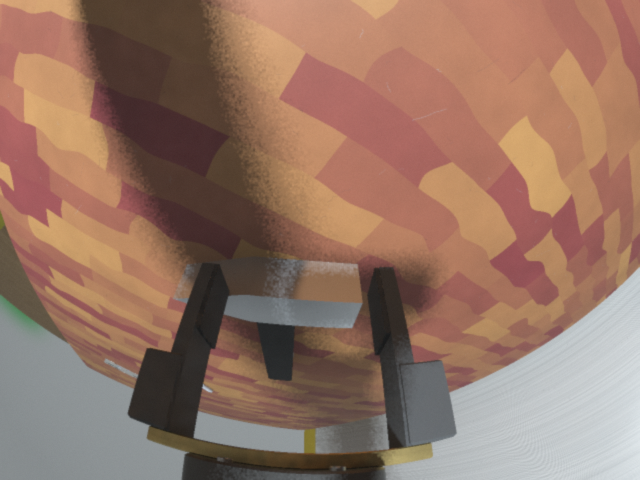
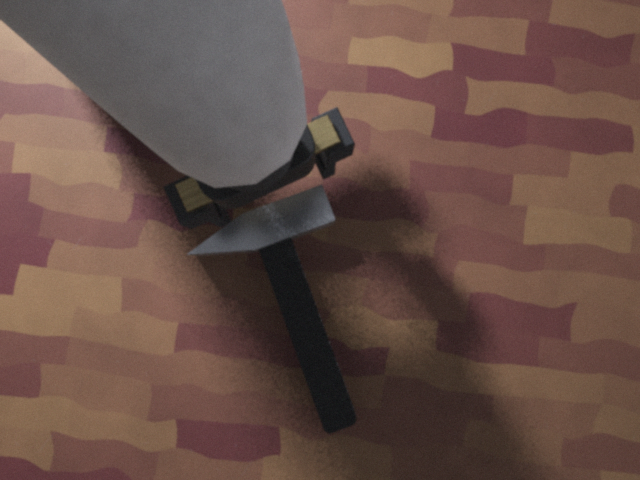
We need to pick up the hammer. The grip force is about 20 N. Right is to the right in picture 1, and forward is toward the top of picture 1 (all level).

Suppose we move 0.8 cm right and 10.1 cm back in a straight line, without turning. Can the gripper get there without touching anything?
No
